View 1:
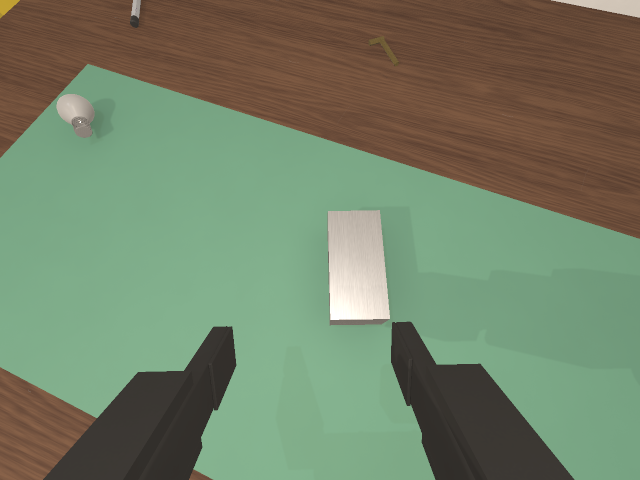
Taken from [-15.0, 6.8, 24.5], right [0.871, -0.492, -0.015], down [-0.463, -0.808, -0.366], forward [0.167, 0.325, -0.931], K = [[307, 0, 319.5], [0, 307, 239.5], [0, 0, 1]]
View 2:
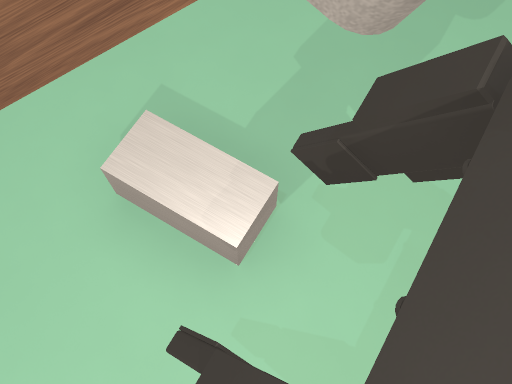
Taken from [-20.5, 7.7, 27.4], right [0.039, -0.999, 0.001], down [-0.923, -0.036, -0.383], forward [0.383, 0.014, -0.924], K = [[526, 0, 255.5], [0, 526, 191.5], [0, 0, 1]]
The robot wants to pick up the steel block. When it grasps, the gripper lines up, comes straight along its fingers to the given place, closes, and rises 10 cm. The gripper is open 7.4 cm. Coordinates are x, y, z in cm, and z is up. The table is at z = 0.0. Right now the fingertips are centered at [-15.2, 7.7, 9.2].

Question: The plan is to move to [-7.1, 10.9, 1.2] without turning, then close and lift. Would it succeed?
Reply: No

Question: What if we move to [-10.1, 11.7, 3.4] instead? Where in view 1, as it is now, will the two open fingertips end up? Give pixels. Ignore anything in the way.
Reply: [299, 261] and [402, 258]

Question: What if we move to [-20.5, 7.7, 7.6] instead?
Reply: [143, 403] and [294, 400]

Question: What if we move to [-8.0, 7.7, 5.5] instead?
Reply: [355, 289] and [474, 286]
